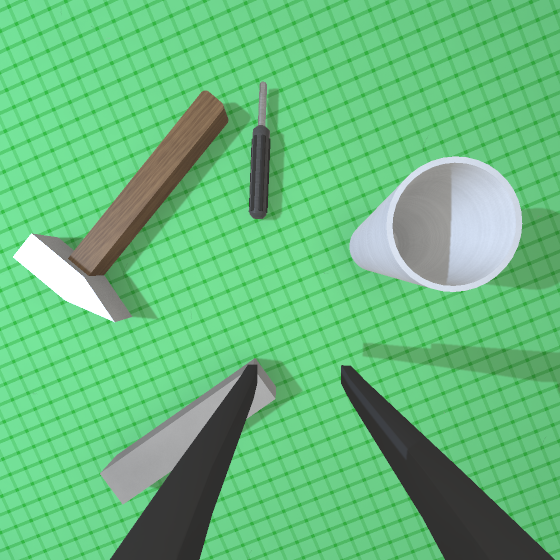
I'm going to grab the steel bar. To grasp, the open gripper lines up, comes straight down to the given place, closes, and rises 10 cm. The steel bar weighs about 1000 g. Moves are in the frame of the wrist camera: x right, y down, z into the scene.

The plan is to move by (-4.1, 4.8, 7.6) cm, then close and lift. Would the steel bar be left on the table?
Yes

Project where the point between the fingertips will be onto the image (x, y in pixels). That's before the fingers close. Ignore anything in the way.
(248, 396)

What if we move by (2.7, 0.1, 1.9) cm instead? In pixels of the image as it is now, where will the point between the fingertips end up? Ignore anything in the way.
(336, 365)

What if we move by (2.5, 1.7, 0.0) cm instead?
(339, 400)

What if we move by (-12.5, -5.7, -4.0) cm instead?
(38, 282)

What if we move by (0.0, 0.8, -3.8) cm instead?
(305, 420)
